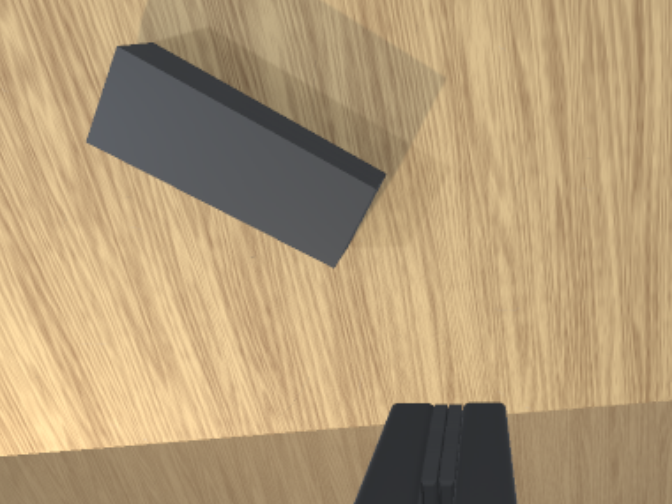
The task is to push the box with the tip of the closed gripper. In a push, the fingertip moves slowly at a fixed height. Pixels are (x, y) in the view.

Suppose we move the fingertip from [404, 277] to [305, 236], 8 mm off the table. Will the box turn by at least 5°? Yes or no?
Yes
